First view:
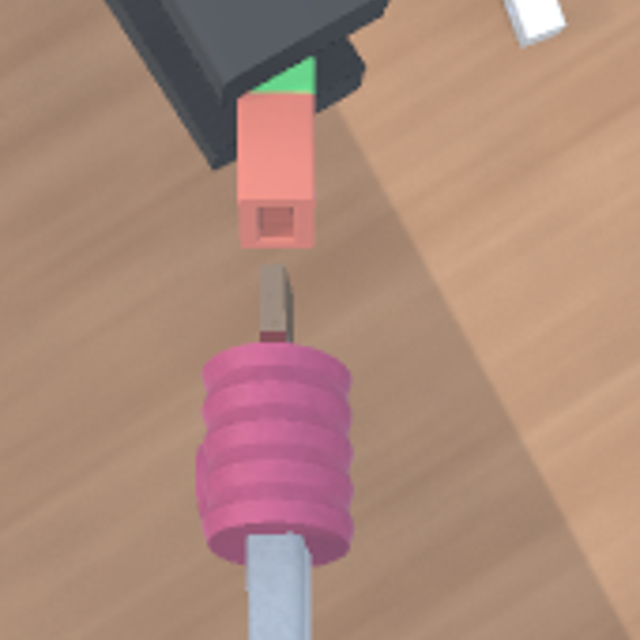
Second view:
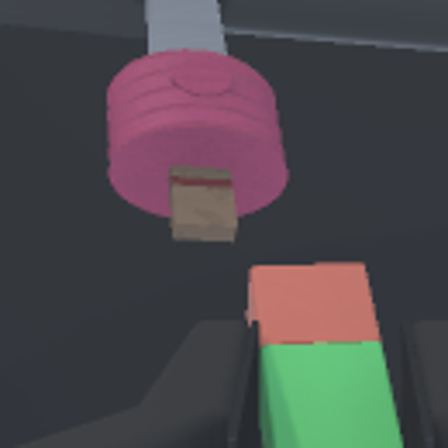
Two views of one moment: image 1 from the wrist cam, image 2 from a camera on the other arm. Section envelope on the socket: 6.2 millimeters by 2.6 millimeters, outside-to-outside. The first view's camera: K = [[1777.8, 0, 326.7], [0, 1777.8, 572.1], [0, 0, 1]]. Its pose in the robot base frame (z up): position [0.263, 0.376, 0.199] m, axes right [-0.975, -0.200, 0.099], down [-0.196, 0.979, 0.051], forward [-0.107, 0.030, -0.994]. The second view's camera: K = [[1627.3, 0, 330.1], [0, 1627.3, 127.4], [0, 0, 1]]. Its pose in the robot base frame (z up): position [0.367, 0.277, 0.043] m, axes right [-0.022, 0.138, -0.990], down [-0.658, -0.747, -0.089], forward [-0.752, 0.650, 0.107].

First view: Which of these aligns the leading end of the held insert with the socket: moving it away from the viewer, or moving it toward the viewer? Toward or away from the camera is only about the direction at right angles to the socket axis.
Away

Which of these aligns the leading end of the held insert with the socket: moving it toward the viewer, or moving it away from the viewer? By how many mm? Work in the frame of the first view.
Away, 8 mm

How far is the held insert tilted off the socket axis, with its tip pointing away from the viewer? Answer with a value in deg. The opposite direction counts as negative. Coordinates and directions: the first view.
0.0
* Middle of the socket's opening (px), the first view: [276, 225]
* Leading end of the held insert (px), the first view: [276, 277]
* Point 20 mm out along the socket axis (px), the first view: [279, 471]
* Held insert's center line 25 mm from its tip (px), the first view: [279, 612]
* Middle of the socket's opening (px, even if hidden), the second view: [305, 291]
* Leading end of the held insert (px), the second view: [205, 232]
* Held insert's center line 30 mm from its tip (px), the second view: [184, 34]
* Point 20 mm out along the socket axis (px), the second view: [280, 141]
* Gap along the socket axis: 7 mm
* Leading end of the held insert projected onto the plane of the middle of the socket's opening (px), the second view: [211, 293]
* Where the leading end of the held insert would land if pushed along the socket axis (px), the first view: [275, 182]
